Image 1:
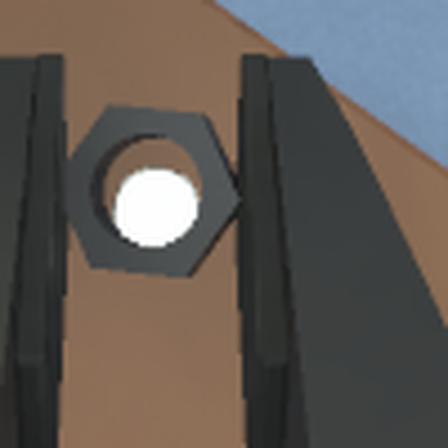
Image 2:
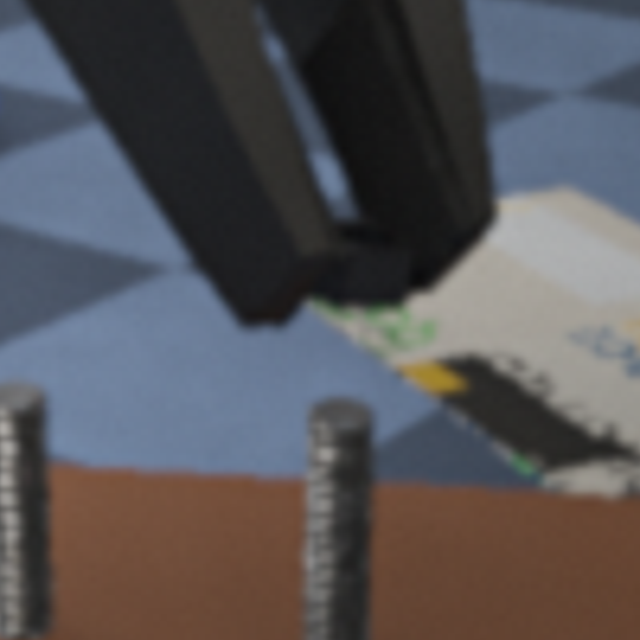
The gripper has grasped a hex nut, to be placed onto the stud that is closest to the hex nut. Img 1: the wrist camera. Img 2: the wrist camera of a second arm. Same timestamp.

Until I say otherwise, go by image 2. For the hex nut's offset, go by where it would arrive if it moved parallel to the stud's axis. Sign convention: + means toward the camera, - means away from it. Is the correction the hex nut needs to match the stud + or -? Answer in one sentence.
The correction is -.
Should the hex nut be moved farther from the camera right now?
Yes
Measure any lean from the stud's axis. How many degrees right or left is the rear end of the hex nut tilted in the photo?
7° right.
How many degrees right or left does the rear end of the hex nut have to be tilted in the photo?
7° left.
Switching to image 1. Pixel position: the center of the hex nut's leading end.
[157, 192]
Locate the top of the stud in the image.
[156, 211]
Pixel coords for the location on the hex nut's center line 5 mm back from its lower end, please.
[145, 190]
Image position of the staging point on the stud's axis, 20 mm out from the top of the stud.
[157, 207]
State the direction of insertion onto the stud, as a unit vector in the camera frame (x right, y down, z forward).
[0.00, 0.13, 0.99]
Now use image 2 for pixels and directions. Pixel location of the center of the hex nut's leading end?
[348, 293]
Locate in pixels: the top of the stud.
[340, 410]
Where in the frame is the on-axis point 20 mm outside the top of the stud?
[343, 186]
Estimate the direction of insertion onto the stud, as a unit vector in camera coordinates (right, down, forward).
[0.00, 0.94, 0.35]
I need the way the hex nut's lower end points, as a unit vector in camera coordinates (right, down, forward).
[-0.12, 0.95, 0.28]
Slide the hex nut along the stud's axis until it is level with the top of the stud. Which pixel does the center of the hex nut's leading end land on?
[346, 414]
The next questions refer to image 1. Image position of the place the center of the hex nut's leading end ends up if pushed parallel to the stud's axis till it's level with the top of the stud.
[156, 195]
